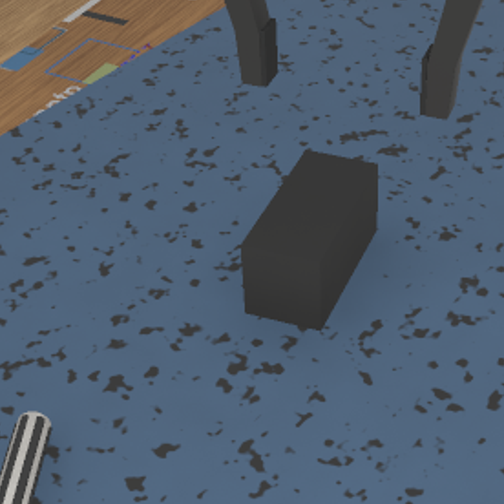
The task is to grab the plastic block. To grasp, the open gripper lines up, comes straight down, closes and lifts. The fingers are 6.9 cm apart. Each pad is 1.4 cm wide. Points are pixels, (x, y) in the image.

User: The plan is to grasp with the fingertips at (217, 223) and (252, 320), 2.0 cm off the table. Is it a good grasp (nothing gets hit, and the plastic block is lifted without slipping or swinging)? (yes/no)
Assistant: no
